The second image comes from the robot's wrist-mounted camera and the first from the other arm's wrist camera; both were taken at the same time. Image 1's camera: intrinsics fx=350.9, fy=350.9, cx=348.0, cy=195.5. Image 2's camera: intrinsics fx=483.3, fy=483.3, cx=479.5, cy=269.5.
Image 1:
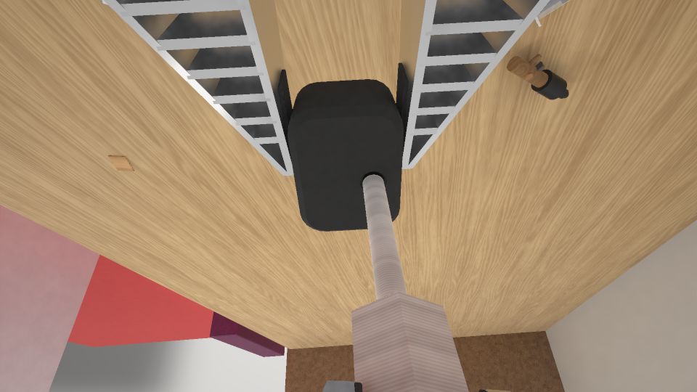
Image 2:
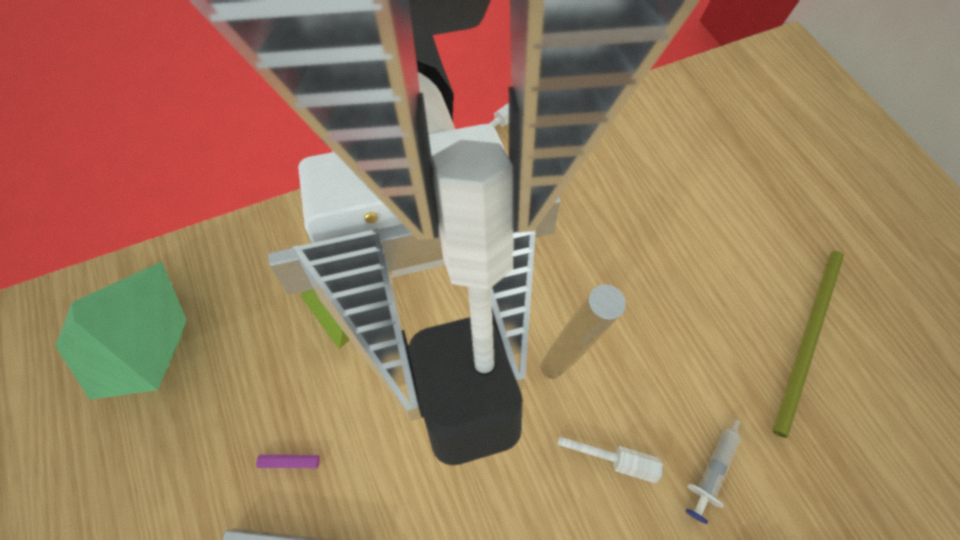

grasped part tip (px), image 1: (373,183)
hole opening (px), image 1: (373,182)
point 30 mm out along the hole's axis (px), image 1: (386,266)
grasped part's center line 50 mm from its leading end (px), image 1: (403,369)
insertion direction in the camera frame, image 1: [-0.03, -0.59, 0.81]
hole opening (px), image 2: (484,364)
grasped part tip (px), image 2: (484,364)
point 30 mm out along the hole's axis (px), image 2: (479,299)
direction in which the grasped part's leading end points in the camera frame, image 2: [0.04, 0.70, 0.71]
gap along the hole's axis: 0.4 mm
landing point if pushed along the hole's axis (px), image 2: (484,365)
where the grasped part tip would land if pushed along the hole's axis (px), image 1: (373,182)
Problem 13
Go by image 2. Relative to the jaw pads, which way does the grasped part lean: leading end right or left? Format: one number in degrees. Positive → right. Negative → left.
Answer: 0
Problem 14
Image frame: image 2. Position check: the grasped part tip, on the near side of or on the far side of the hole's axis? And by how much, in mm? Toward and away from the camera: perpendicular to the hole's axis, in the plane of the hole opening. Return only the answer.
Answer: near side, 0.1 mm
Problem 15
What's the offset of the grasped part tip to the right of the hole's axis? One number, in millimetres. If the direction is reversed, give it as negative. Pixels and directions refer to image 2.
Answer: -0.1
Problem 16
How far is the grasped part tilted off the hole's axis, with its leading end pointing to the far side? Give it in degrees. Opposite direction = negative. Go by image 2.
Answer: 0
